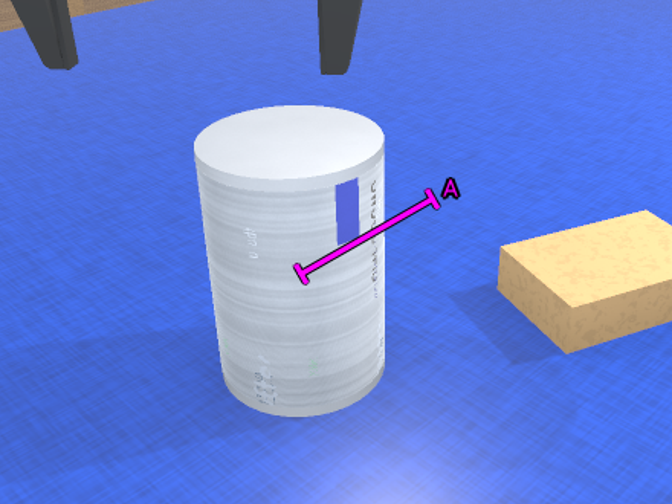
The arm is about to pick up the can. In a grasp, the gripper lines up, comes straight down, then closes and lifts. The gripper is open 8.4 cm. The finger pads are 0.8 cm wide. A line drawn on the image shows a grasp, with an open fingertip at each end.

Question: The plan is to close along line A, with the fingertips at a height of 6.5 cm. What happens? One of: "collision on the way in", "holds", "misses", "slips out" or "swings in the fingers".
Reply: collision on the way in
